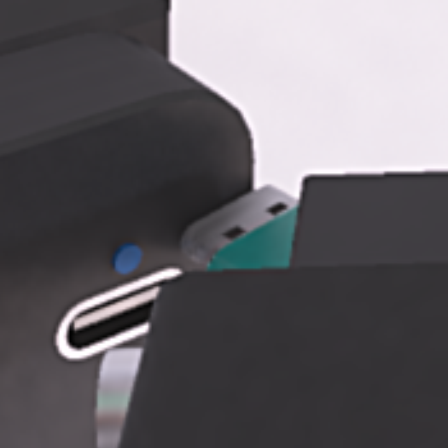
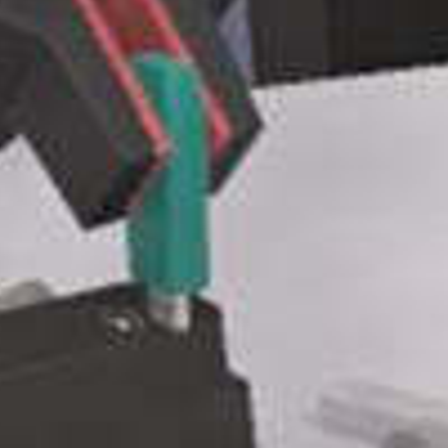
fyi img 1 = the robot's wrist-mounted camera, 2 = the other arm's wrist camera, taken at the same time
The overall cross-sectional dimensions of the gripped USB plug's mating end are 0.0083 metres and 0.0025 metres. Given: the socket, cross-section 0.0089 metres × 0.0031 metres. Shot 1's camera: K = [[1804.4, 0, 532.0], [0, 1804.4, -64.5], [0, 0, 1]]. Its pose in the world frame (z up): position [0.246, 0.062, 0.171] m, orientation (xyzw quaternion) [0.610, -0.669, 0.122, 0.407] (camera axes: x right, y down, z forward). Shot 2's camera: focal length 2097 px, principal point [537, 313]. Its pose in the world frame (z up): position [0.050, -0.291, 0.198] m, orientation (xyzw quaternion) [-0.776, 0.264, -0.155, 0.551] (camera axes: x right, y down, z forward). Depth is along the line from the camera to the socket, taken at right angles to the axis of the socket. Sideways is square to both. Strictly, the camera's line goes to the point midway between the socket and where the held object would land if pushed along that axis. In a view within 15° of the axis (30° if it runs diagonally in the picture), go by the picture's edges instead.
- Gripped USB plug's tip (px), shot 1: [228, 218]
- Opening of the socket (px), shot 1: [124, 312]
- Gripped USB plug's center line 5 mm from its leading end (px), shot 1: [273, 245]
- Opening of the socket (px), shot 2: [122, 319]
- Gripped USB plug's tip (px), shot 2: [169, 323]
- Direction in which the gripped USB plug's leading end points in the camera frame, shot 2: [-0.03, 0.95, 0.32]
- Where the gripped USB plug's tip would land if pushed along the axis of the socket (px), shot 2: [170, 325]
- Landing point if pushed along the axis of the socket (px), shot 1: [225, 216]

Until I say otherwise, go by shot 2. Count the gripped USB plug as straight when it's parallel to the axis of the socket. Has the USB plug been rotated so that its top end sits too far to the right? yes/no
yes

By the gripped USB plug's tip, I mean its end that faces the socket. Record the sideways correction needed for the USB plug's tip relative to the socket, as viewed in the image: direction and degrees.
Right, 5°

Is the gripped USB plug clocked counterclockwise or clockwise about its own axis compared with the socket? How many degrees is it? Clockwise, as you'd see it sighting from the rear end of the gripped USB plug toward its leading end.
8 deg counterclockwise

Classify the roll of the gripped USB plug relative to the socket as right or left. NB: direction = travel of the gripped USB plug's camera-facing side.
Right

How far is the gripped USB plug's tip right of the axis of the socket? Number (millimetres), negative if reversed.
+7.2

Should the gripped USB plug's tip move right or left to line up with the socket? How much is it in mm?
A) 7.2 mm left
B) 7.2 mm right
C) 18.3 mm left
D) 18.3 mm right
A

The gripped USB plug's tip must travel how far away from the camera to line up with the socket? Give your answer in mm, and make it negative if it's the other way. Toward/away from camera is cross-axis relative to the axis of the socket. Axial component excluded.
+5.7

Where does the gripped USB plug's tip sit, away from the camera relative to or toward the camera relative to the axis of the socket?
Toward

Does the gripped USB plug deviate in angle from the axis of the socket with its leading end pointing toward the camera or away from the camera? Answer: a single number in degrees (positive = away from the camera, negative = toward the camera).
-1

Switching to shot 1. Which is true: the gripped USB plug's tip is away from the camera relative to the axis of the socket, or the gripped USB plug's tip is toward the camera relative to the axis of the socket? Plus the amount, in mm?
1.8 mm away
